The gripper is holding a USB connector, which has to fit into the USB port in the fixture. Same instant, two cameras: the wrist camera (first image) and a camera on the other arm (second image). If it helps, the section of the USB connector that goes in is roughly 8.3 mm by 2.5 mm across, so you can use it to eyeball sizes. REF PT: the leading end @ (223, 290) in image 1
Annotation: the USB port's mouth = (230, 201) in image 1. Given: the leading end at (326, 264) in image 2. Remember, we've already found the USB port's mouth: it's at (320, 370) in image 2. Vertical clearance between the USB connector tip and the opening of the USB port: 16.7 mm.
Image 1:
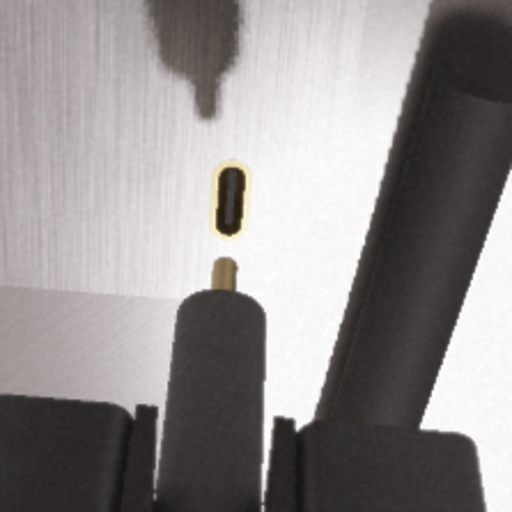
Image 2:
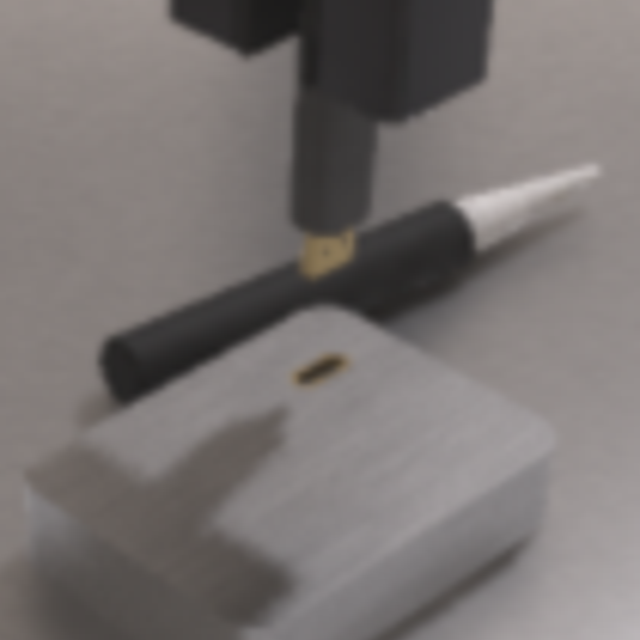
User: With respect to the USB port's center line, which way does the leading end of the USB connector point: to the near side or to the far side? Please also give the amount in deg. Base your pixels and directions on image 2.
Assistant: 0 degrees
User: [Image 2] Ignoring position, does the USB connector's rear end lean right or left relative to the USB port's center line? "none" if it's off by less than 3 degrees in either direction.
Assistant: none
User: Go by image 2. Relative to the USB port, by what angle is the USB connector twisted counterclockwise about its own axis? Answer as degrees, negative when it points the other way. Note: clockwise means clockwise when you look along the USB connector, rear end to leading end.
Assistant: 0
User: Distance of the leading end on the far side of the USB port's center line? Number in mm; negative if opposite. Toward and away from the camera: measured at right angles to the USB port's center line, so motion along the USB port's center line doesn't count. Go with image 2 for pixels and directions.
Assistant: -0.1
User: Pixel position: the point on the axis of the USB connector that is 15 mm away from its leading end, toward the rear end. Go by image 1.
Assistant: (216, 387)
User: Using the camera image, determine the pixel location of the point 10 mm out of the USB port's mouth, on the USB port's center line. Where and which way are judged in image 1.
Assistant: (226, 253)
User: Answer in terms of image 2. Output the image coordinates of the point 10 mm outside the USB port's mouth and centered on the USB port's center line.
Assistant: (324, 307)
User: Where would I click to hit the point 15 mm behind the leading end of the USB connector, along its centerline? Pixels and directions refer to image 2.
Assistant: (333, 163)
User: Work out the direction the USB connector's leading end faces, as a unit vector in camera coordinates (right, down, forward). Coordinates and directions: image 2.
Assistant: [0.00, 0.77, 0.64]
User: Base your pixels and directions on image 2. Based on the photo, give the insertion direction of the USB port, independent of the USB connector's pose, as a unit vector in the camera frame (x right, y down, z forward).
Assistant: [0.00, 0.77, 0.64]
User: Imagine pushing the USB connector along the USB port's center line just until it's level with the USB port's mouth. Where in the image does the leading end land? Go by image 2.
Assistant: (319, 370)
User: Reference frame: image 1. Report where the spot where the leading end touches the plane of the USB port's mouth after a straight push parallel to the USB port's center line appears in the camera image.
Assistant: (230, 200)
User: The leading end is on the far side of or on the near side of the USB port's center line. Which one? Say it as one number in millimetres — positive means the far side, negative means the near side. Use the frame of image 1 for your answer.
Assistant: -0.2
